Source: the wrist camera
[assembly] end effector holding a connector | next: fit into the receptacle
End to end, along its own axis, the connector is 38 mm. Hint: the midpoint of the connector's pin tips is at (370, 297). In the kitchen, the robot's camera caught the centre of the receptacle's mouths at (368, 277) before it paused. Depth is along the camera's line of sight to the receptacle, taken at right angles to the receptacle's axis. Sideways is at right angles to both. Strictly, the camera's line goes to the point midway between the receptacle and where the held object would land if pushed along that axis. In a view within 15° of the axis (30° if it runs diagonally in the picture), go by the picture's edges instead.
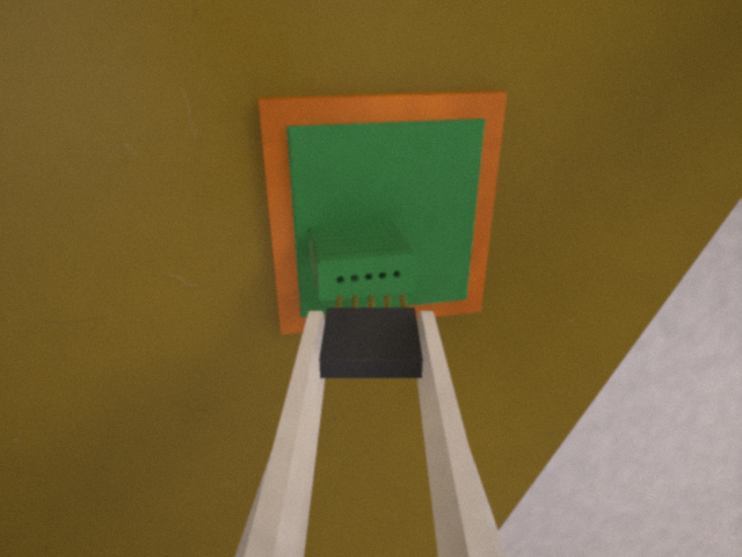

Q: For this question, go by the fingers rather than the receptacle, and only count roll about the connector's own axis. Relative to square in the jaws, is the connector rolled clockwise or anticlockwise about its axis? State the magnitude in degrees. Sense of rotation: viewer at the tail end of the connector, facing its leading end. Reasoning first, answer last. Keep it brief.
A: Across its leading end, its midline runs from (336, 297) to (405, 297)
Square in the fingers, that would run from (336, 297) to (405, 297)
So it's rolled about 0°
So: 0°

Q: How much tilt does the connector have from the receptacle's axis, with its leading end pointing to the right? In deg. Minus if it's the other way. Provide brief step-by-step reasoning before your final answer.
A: Leading end at (370, 297)
30 mm back along its center line: (370, 351)
If it were straight, that would be at (393, 350)
The difference has a component of 21.0 px to the left
At about 3.69 px/mm, that's 21.0 / 3.69 = 5.7 mm
Its tail end leans asin(5.7 / 30) = 11° that way, so its leading end points to the right
So: 11

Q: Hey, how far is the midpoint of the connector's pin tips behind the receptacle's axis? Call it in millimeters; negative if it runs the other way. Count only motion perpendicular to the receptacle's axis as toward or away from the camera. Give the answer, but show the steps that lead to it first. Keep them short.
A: Leading end at (370, 297), receptacle at (368, 277)
Gap along the axis ≈ 16.4 mm
Pushed straight in, it lands at (361, 275)
Its miss has a component of 5.1 px toward the viewer
Scale that way ≈ 2.47 px/mm
Offset = 5.1 / 2.47 = 2.1 mm
So: -2.1

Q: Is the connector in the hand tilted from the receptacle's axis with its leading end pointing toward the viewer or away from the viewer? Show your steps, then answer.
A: Leading end at (370, 297)
30 mm back along its center line: (370, 351)
If it were straight, that would be at (393, 350)
The difference has a component of 7.5 px toward the viewer
At about 2.95 px/mm, that's 7.5 / 2.95 = 2.5 mm
Its tail end leans asin(2.5 / 30) = 5° that way, so its leading end points away from the viewer
So: Away

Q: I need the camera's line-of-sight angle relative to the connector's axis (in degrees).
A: 29°
